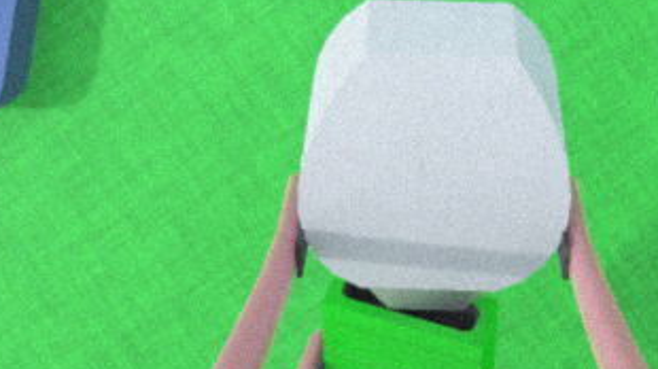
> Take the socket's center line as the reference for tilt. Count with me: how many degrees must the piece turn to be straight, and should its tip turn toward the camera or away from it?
2 degrees, away from the camera.

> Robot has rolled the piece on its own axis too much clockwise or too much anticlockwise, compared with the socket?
anticlockwise

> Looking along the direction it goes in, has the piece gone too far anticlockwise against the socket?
Yes

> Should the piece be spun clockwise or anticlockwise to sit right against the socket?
clockwise

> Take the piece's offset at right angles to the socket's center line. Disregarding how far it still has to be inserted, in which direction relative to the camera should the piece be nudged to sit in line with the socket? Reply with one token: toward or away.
away

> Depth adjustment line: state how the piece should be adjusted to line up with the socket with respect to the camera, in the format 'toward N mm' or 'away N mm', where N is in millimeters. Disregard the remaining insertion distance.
away 1 mm

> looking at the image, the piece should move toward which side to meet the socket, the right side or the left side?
the left side

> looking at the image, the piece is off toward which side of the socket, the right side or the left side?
the right side
